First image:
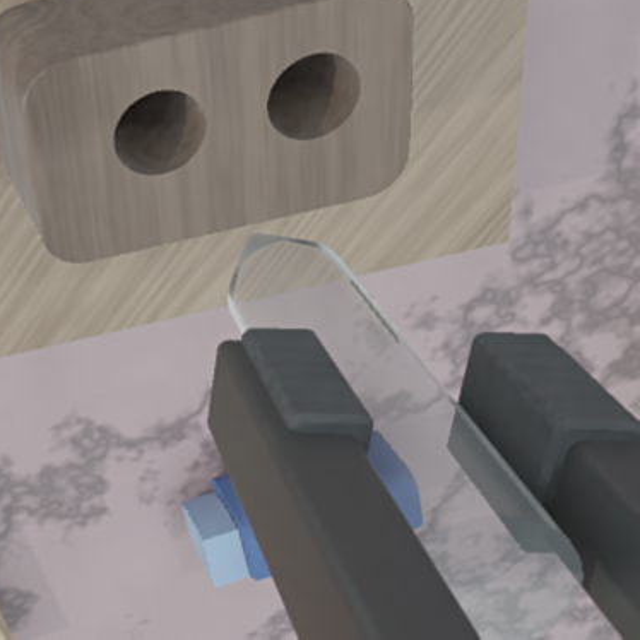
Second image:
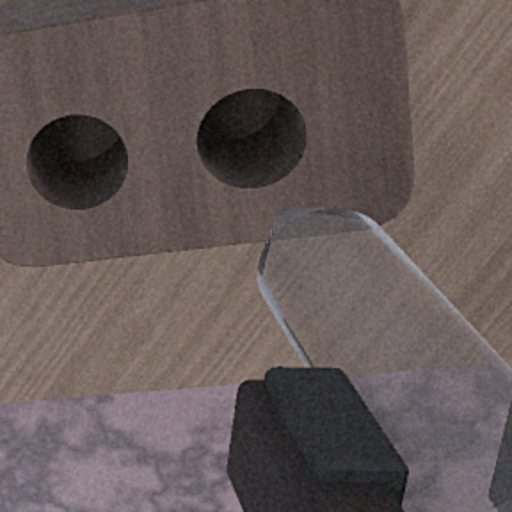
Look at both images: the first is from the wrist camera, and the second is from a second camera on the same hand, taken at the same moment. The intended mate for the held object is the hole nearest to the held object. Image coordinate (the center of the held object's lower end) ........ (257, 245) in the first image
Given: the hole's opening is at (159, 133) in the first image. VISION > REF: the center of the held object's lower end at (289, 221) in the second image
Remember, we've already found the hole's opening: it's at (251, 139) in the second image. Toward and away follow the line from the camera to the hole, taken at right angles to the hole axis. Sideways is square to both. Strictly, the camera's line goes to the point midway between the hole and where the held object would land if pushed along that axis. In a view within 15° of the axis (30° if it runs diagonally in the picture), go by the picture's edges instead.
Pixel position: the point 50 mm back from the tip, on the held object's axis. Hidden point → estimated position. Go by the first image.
(434, 510)

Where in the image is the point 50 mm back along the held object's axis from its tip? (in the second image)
(492, 490)

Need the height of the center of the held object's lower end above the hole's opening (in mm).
34.8 mm

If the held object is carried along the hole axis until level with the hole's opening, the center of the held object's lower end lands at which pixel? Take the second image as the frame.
(251, 139)

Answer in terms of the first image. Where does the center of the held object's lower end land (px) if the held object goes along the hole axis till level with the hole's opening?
(159, 133)

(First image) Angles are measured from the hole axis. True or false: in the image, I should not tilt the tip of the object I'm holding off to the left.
False

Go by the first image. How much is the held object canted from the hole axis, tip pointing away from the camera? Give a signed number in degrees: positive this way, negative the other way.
9

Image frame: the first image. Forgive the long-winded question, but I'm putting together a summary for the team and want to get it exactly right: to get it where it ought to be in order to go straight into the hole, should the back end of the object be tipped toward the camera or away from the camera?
Away
